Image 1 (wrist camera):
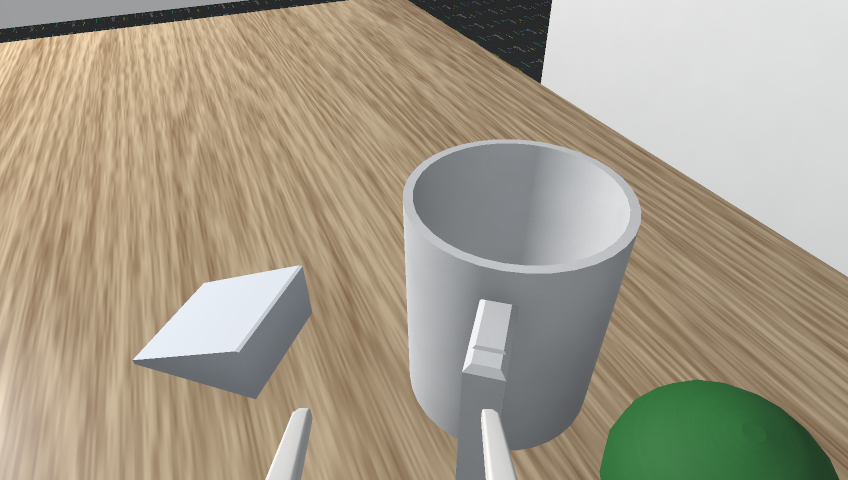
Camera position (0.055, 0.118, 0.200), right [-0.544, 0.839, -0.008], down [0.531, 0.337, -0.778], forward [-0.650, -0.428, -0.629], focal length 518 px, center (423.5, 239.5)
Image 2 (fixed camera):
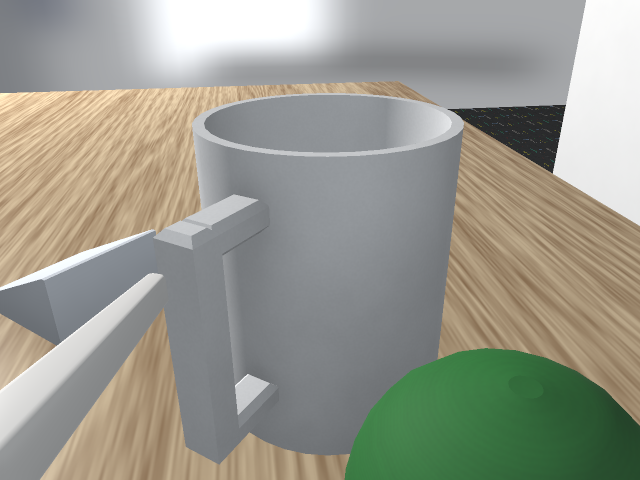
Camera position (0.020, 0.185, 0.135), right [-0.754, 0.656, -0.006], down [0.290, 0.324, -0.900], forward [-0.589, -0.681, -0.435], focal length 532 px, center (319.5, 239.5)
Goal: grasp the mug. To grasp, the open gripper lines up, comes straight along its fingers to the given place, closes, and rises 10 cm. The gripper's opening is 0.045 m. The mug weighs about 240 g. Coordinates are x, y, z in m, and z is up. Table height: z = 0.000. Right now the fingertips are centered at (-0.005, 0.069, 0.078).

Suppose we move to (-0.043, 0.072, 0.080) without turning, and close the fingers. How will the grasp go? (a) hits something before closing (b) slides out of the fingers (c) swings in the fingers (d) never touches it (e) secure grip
e

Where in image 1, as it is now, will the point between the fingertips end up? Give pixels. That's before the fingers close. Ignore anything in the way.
(475, 324)
